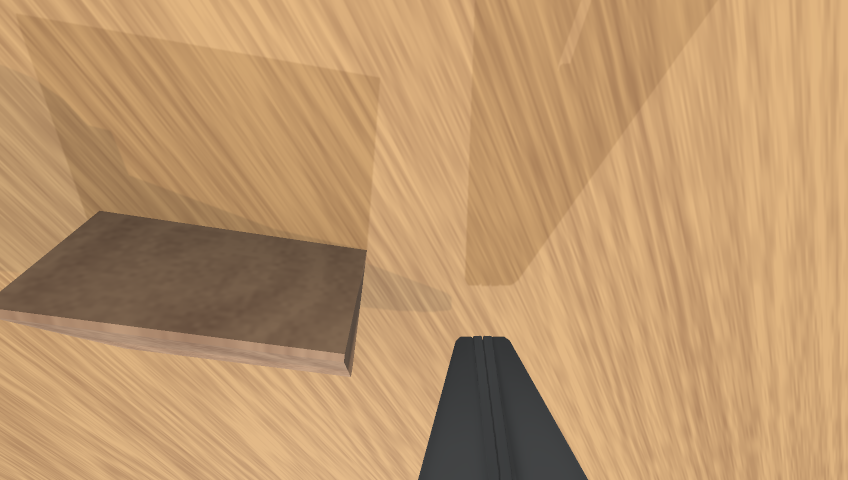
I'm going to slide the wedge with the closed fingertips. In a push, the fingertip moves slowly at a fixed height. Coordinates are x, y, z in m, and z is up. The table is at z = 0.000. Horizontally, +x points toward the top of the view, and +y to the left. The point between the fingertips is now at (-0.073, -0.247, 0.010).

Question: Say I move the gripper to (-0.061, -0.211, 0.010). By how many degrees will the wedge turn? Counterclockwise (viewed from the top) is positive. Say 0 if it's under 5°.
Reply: 12

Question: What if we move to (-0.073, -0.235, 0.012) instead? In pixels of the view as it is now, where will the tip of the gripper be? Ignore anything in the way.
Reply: (430, 347)

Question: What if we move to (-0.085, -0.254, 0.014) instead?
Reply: (511, 395)
